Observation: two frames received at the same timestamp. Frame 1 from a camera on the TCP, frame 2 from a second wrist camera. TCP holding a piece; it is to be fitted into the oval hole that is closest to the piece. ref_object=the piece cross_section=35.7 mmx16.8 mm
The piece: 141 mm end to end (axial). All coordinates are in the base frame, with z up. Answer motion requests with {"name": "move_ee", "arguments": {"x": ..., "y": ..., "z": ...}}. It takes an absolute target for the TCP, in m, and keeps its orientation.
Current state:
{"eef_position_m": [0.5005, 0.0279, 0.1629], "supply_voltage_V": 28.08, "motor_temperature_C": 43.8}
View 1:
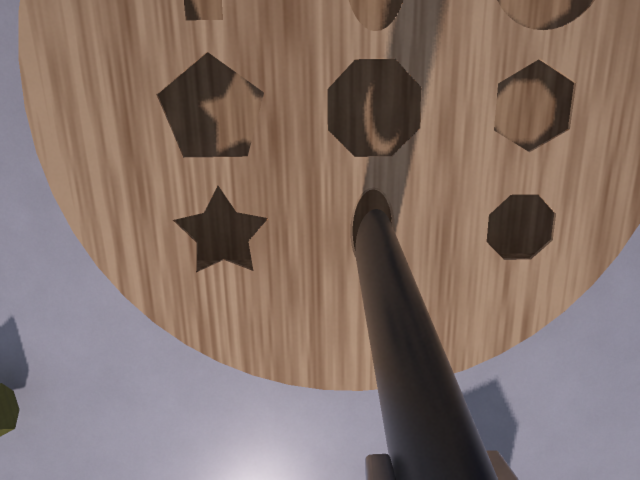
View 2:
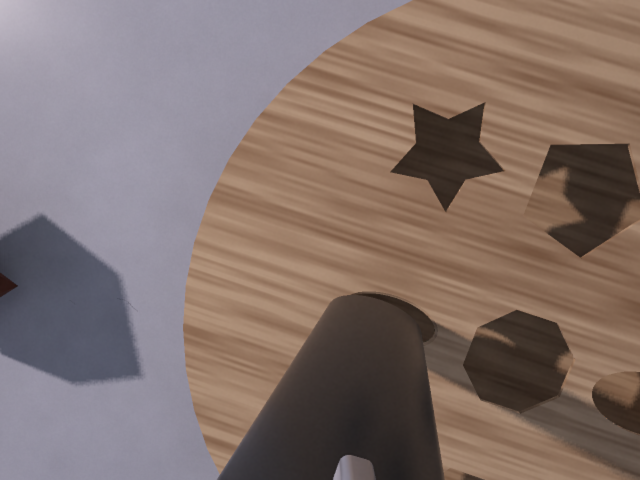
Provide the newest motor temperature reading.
43.8 C
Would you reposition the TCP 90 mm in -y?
{"name": "move_ee", "arguments": {"x": 0.5005, "y": -0.0621, "z": 0.1629}}
